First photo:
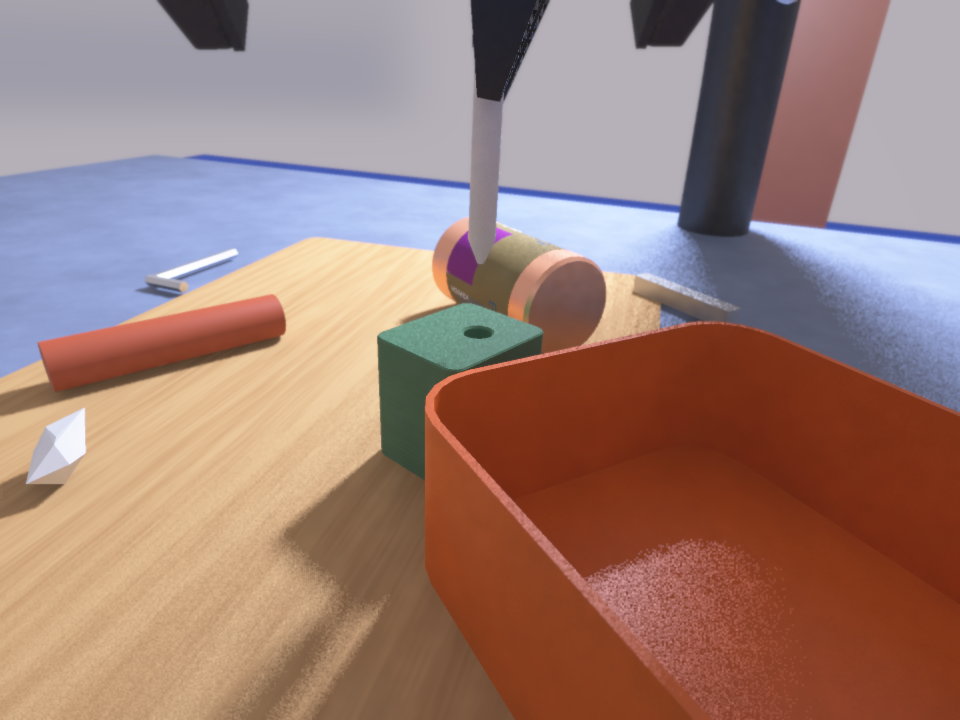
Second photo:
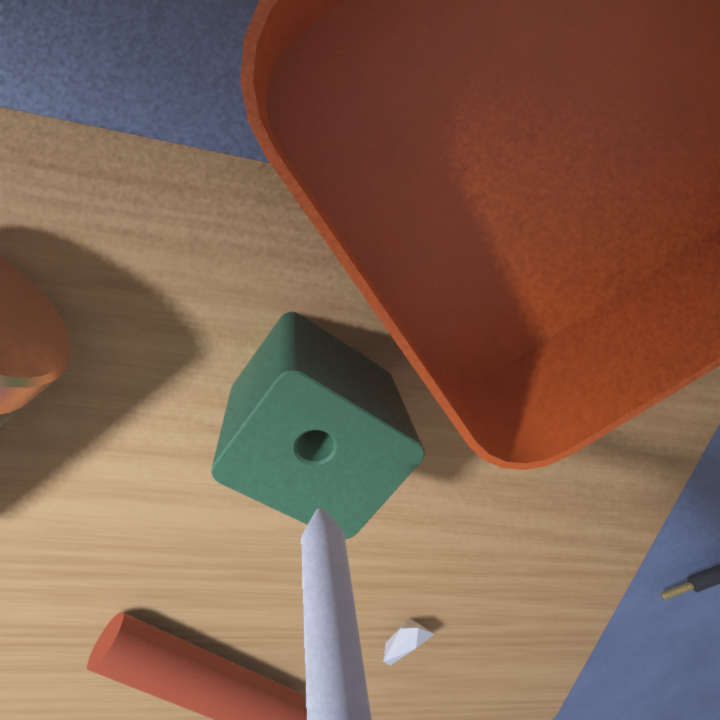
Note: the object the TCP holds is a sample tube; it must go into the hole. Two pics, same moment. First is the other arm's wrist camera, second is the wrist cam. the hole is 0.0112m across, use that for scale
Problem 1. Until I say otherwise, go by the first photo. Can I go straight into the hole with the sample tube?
Yes. It's lined up and straight, so guide it straight in.
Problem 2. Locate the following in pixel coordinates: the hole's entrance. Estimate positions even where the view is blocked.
(477, 332)
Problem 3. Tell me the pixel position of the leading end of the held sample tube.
(480, 262)
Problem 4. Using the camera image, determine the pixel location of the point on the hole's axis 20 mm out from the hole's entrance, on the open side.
(479, 282)
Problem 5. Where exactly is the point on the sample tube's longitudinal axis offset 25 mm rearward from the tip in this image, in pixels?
(483, 194)
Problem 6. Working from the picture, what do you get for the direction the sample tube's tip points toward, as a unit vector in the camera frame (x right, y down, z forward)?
[-0.04, 0.90, 0.44]
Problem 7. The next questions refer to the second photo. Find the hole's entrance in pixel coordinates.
(315, 447)
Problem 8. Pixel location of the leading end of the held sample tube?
(320, 511)
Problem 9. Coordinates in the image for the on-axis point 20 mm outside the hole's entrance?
(318, 491)
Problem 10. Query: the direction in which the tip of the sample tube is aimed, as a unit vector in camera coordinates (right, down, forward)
[-0.14, -0.40, 0.91]
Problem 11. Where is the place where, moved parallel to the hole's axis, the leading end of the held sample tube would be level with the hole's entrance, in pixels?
(315, 447)
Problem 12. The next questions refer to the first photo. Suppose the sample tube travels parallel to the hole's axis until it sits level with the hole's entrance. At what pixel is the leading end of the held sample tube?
(477, 332)
